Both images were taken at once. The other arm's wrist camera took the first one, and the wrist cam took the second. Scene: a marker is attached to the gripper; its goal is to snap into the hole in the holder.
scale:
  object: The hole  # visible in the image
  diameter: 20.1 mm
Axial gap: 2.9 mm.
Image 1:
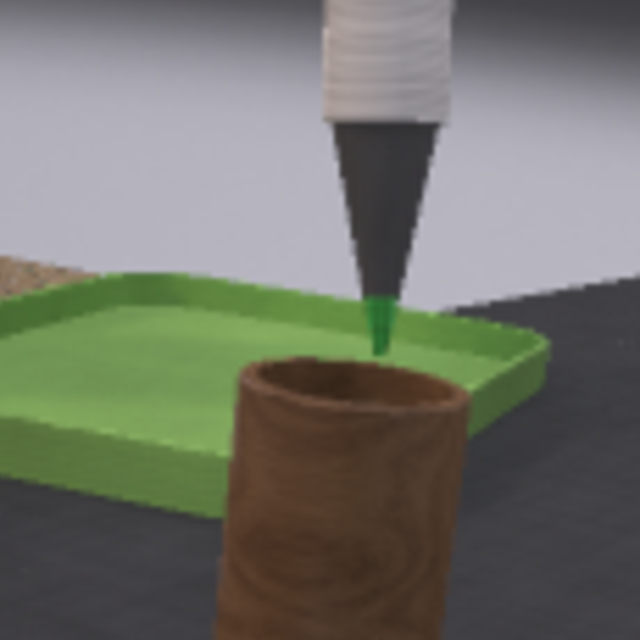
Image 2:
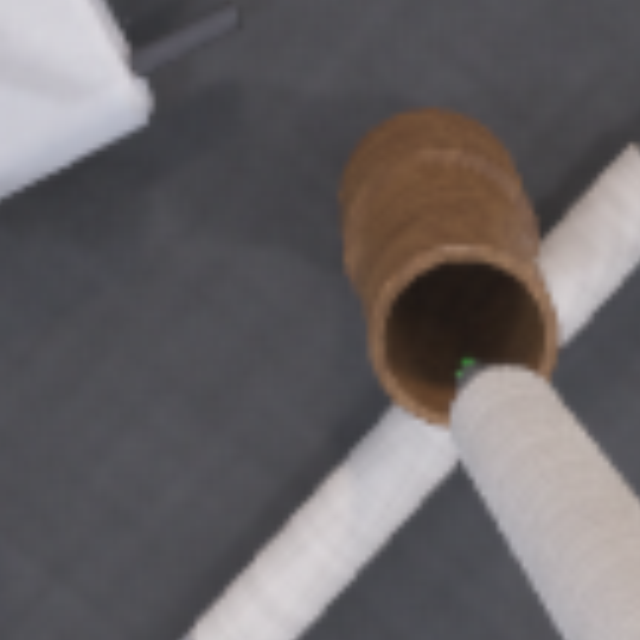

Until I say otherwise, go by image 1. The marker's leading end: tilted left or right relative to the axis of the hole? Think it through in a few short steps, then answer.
Leading end at (380, 355)
30 mm back along its center line: (387, 54)
If it were straight, that would be at (416, 56)
The difference has a component of 29.6 px left
At about 10.22 px/mm, that's 29.6 / 10.22 = 2.9 mm
Its rear end leans asin(2.9 / 30) = 6° that way, so its leading end points right
Answer: Right
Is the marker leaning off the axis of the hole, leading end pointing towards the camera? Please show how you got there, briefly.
If it were straight, the marker would be seen about 80° from end-on
It's seen about 84° from end-on
Its rear end leans 84 - 80 = 4° away from the camera, so its leading end points towards the camera
Answer: Yes
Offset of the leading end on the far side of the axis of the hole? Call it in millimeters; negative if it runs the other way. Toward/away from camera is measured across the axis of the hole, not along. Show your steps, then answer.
Image 1: leading end at (380, 355), hole at (355, 381)
Image 2: leading end at (466, 364), hole at (464, 338)
Let g be the gap along the axis, d the offset away from image 1's camera, and s the offset to the right in image 1
s ≈ 2.1 mm
In image 1 it looks 2.9 mm out along the axis: 0.98 g + 0.2 d = 2.9
In image 2 it looks -0.6 mm across the axis (right is positive): 0.89 d - 0.46 s = -0.6
Solving: g = 2.9 mm, d = 0.4 mm
Answer: +0.4
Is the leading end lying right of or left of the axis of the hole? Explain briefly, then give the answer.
Leading end at (380, 355), hole at (355, 381)
Gap along the axis ≈ 2.9 mm
Pushed straight in, it lands at (376, 382)
Its miss has a component of 21.4 px right
Scale that way ≈ 9.98 px/mm
Offset = 21.4 / 9.98 = 2.1 mm
Answer: Right
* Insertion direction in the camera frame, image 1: [-0.13, 0.95, 0.30]
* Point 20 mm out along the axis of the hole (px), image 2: (479, 399)
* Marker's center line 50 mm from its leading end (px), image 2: (561, 506)
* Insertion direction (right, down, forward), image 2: [-0.02, -0.12, 0.99]
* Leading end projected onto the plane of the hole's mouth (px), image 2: (464, 356)
